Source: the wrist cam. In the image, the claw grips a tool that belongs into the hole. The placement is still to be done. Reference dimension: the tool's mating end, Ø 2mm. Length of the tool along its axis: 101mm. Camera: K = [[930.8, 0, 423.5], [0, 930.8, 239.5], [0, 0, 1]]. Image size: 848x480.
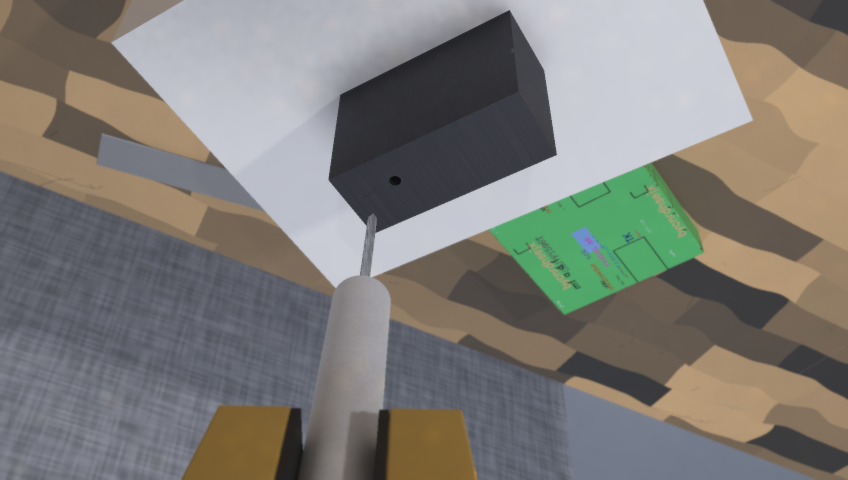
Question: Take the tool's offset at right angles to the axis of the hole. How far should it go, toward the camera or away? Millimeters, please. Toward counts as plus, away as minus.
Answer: -3.3 mm
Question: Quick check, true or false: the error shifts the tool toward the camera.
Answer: True
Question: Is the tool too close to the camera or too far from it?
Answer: Too close
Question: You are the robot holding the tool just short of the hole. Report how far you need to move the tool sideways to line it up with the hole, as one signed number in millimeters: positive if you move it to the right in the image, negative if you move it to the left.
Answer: +4.5 mm
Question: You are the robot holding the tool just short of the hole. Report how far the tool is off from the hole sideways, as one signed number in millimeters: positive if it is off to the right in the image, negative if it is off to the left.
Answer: -4.5 mm
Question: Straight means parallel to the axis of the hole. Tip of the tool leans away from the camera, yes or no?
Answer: Yes
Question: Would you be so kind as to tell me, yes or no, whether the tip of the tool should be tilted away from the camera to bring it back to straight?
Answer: No
